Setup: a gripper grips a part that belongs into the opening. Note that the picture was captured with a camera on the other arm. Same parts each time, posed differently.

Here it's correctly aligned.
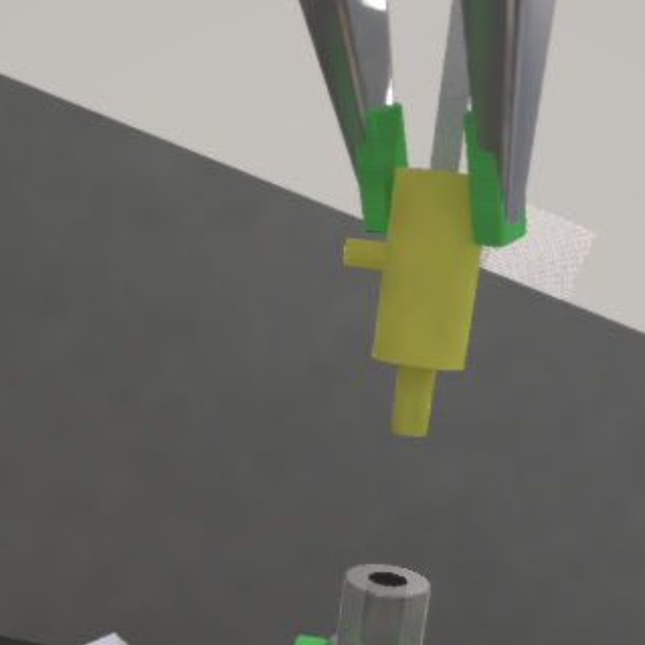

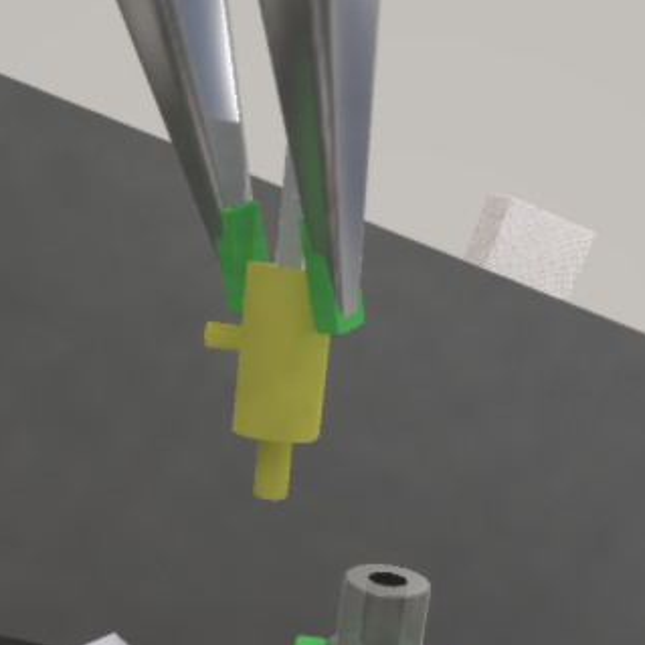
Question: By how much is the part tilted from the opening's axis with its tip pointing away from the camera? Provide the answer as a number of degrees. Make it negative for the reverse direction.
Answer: 0
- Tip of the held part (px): [270, 495]
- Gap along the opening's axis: 9.9 mm

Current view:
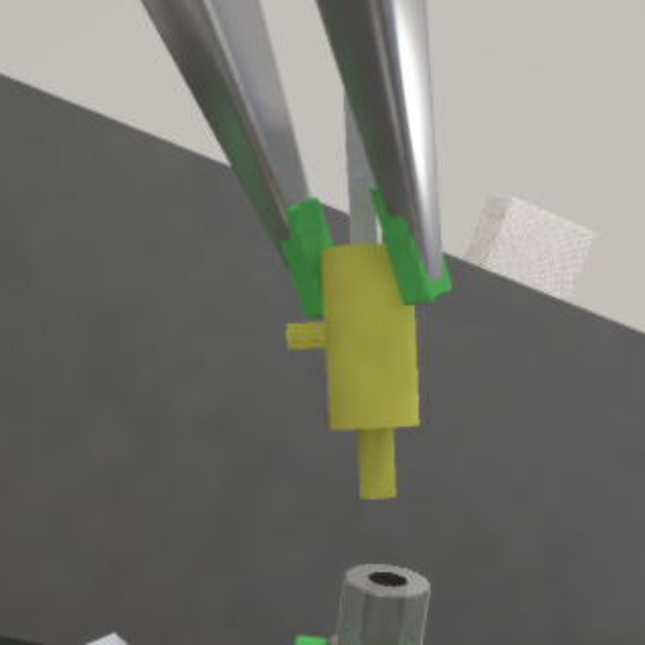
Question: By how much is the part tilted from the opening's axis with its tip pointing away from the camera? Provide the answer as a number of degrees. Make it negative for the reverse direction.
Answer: -9
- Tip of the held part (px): [378, 496]
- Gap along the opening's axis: 15.7 mm

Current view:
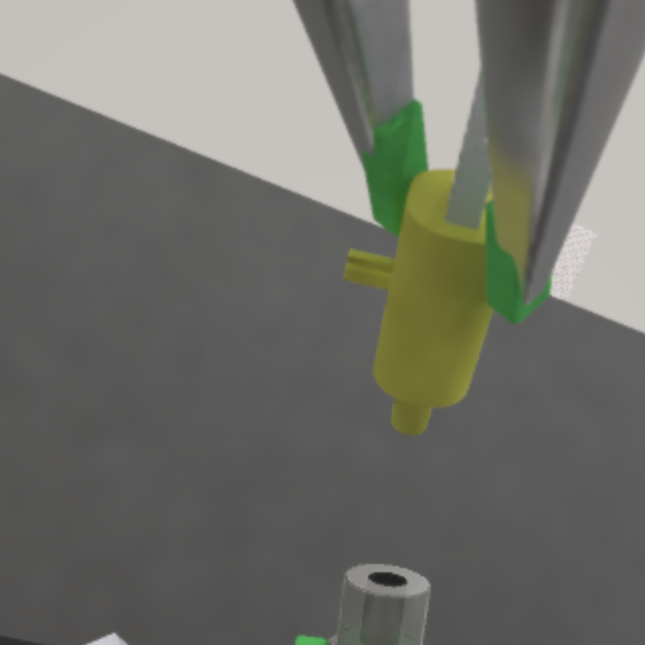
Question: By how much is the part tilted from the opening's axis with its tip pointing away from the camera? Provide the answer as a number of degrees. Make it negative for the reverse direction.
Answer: 34
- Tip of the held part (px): [408, 422]
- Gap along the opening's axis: 30.7 mm

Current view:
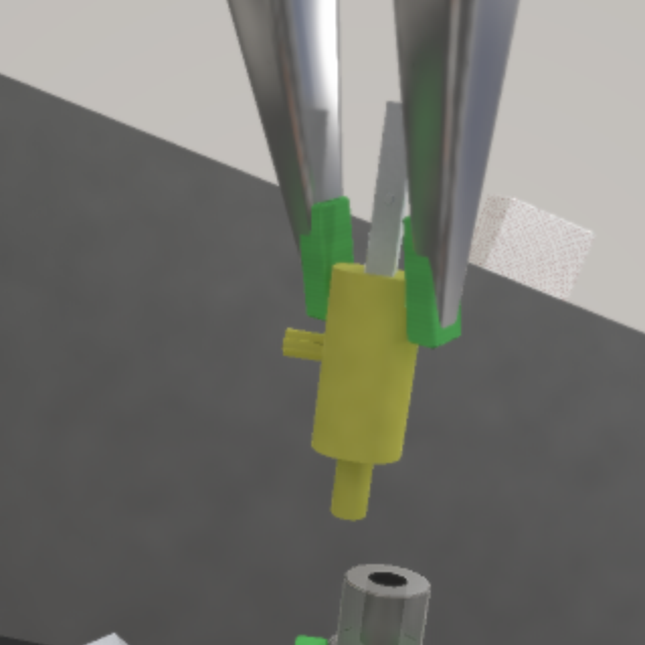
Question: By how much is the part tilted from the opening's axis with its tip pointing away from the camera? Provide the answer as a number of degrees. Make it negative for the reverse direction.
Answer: 4
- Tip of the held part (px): [348, 513]
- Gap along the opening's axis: 11.7 mm

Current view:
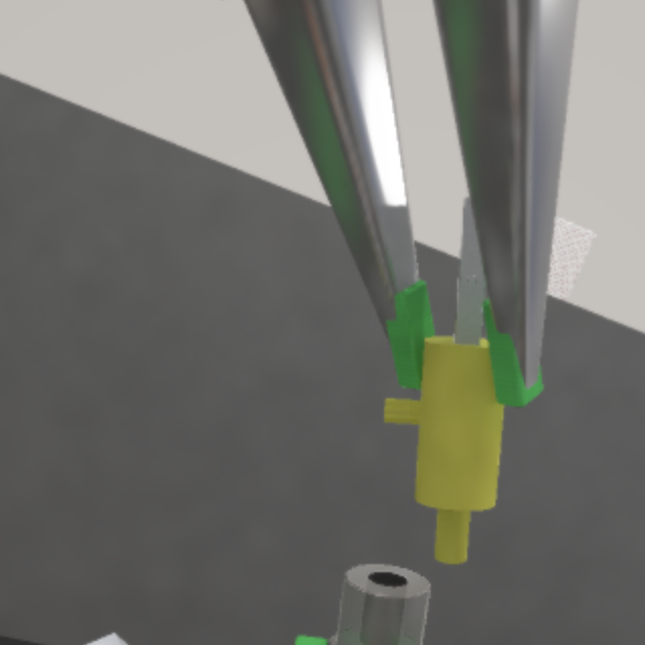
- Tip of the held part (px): [450, 558]
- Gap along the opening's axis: 0.4 mm

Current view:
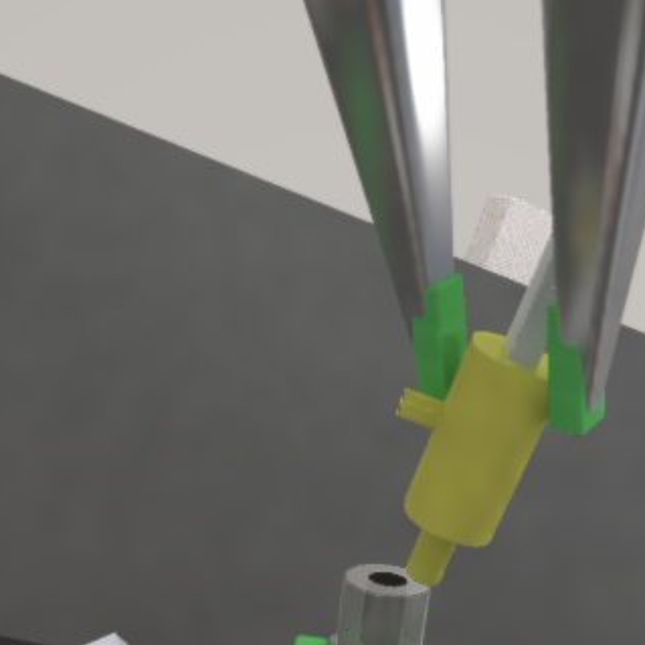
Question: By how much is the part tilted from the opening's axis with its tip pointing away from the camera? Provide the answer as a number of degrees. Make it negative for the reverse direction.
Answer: 10
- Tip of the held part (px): [422, 575]
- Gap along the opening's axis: 3.6 mm

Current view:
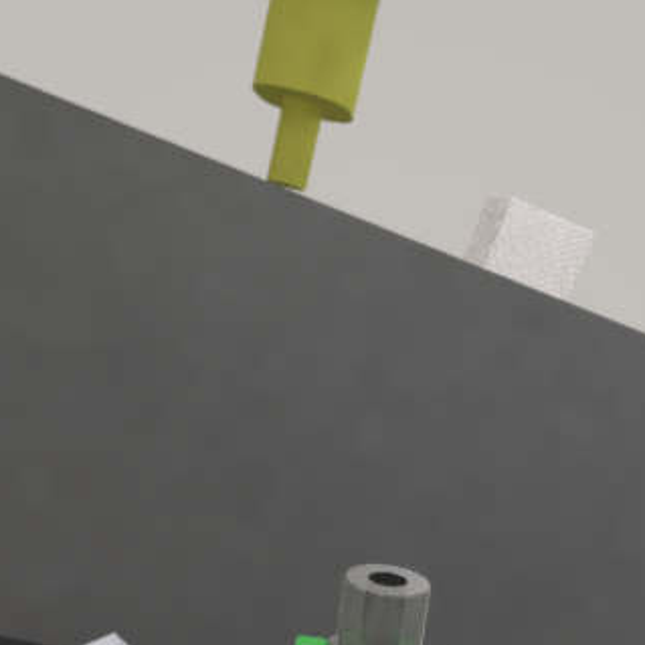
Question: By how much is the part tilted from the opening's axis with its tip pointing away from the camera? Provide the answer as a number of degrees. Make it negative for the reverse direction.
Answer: -4
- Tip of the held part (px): [286, 185]
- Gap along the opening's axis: 67.4 mm
